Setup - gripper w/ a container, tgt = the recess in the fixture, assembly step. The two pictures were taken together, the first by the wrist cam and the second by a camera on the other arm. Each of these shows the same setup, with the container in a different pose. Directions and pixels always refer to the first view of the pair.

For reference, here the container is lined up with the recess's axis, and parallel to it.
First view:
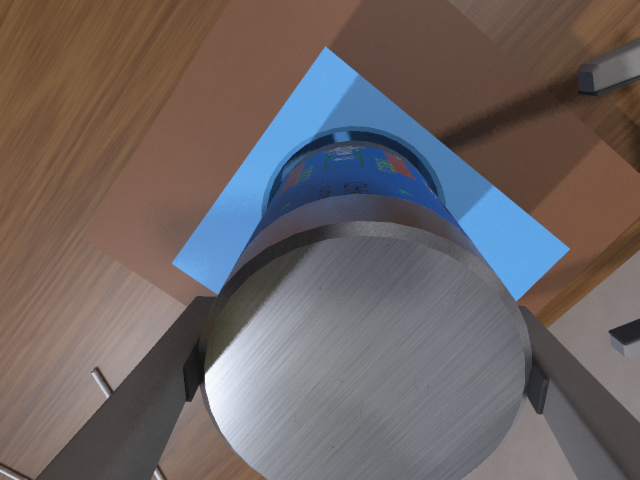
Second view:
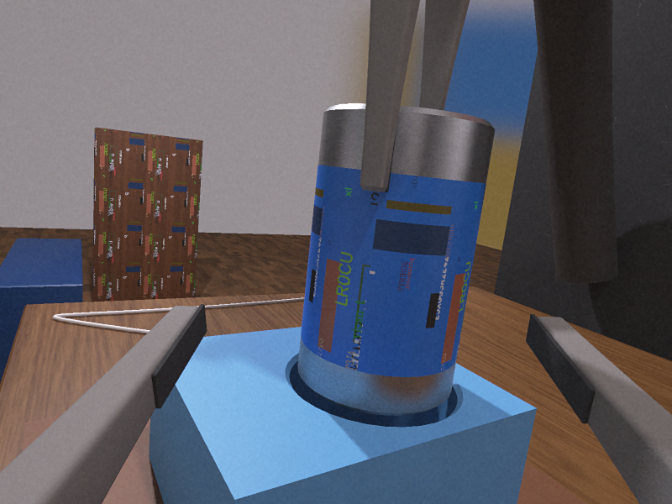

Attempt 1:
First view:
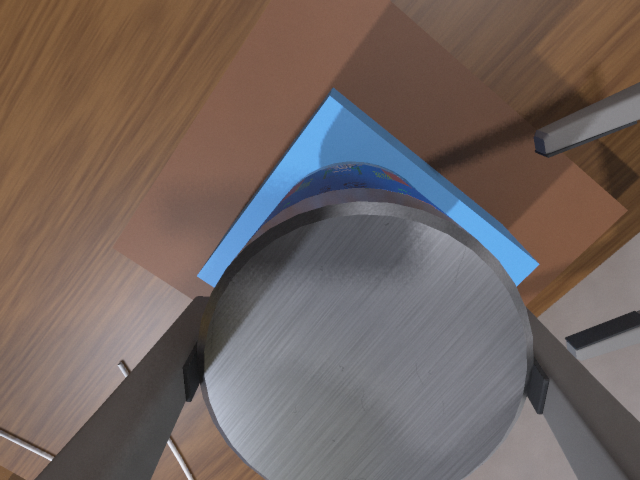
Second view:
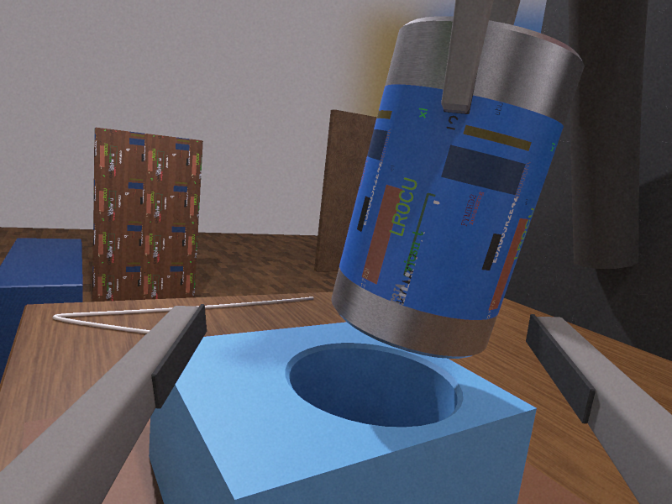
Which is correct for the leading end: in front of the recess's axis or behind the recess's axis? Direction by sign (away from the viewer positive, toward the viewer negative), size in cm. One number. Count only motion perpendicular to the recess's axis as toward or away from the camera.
-1.06

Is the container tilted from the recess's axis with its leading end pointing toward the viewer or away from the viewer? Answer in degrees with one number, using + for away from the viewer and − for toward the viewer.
+8

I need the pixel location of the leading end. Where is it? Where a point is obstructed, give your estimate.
(351, 240)

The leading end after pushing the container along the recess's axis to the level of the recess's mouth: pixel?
(350, 219)
